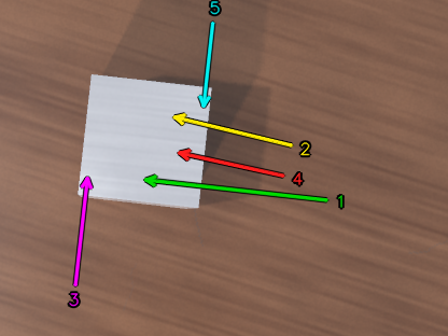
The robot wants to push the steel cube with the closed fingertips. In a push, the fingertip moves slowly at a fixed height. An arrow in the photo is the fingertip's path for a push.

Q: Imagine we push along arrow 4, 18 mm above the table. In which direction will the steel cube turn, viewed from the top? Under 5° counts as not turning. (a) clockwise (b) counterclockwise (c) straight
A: c
